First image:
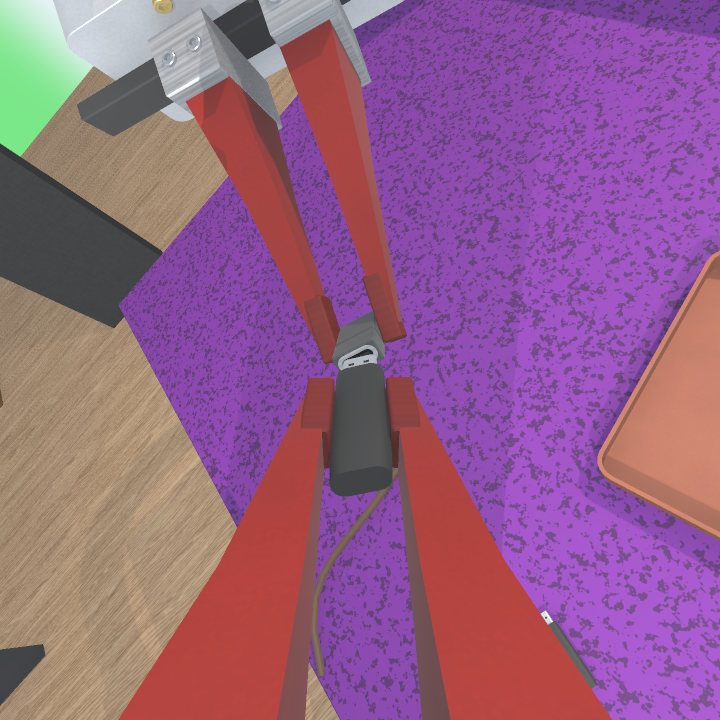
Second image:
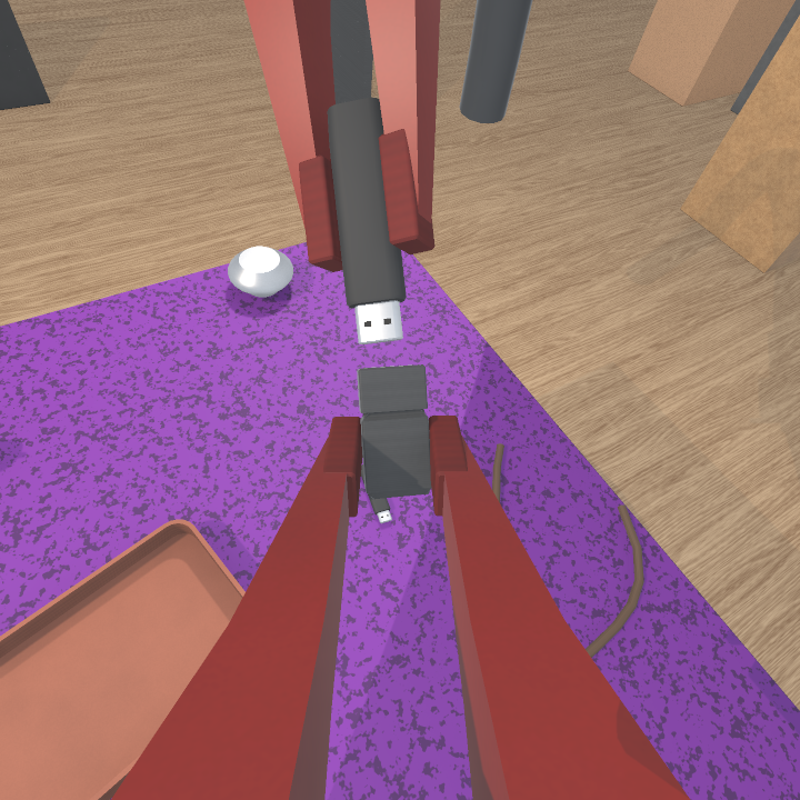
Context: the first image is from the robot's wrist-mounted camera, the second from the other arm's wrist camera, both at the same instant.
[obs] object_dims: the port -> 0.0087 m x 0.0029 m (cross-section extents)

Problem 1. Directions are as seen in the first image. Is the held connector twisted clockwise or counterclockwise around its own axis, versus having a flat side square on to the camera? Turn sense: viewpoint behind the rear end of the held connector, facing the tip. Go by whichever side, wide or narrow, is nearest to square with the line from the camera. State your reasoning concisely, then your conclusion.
Across its tip, its midline runs from (343, 364) to (376, 357)
Square to the camera, that would run from (343, 361) to (376, 360)
So it's rolled about 14° counterclockwise
Answer: Counterclockwise
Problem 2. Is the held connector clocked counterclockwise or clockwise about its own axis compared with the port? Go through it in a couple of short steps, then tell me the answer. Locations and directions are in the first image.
Across its tip, its midline runs from (343, 364) to (376, 357)
Matched to the port, that would run from (345, 368) to (374, 353)
So it's rolled about 16° clockwise
Answer: Clockwise
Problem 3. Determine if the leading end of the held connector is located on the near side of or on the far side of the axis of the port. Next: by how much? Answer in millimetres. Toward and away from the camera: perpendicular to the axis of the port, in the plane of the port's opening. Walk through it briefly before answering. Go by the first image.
The first image: tip at (359, 361), port at (357, 359)
The second image: tip at (380, 341), port at (390, 366)
Let g be the gap along the axis, d the offset away from the first image's camera, and s the offset to the right in the first image
s ≈ 0.6 mm
In the first image it looks 0.4 mm out along the axis: 0.42 g + 0.91 d = 0.4
In the second image it looks 4.6 mm out along the axis: 1.0 g - 0.01 d = 4.6
Solving: g = 4.6 mm, d = -1.7 mm
Answer: Near side, 1.7 mm
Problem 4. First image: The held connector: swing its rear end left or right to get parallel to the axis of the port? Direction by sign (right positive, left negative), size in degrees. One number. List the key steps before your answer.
Tip at (359, 361)
30 mm back along its center line: (360, 434)
If it were straight, that would be at (349, 429)
The difference has a component of 11.6 px right
At about 5.34 px/mm, that's 11.6 / 5.34 = 2.2 mm
Its rear end leans asin(2.2 / 30) = 4° that way, so its tip points left
Answer: -4
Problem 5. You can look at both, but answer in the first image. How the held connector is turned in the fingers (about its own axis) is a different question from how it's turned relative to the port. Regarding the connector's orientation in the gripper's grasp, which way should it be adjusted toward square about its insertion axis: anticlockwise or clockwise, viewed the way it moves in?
Clockwise
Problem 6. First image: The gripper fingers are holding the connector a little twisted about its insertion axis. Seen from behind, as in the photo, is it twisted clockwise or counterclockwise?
Counterclockwise
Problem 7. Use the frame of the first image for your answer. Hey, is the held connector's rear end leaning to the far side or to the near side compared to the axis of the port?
Far side
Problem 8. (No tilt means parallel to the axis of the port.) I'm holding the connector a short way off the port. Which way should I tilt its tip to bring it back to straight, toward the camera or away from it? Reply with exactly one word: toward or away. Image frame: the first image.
away
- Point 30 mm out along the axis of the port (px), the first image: (347, 423)
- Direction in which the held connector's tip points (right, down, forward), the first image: [0.00, -0.46, 0.89]
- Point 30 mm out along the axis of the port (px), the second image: (379, 201)
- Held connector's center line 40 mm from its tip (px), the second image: (357, 124)
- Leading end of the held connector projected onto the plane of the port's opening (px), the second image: (382, 367)
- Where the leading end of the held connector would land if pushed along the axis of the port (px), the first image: (361, 353)
